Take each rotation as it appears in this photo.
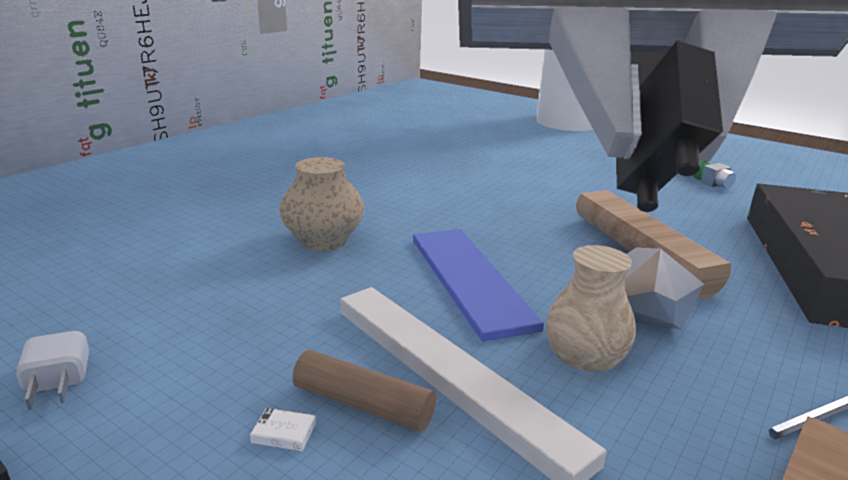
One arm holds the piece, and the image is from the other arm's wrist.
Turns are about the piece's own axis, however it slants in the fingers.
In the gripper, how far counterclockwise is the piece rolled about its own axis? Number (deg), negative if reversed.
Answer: -17
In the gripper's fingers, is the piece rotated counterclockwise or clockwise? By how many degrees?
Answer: clockwise, 17 degrees
